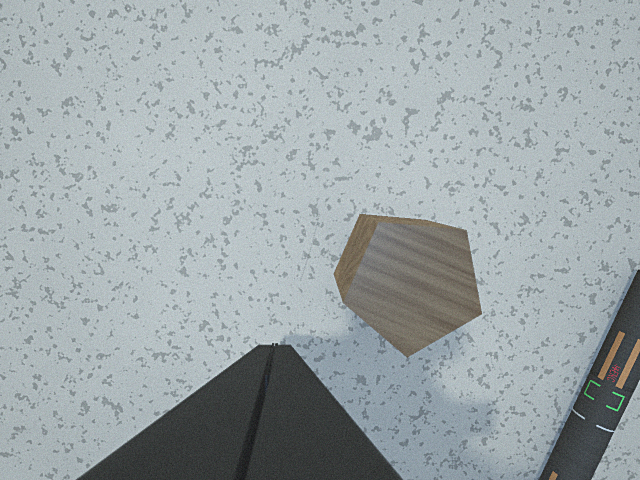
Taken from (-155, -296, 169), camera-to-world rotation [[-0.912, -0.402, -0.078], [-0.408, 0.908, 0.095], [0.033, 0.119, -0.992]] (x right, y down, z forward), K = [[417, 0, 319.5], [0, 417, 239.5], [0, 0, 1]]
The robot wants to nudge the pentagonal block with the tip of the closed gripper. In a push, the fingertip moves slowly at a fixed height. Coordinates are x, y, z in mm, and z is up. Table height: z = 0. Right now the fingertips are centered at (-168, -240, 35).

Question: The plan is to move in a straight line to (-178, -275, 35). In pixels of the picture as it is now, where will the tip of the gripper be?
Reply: (345, 277)

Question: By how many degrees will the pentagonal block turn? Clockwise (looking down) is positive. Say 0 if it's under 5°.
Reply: 22

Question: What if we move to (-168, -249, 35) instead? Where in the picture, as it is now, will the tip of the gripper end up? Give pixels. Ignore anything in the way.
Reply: (285, 338)

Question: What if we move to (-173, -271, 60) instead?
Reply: (328, 305)

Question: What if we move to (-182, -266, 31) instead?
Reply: (341, 303)

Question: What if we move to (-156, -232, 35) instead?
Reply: (231, 369)
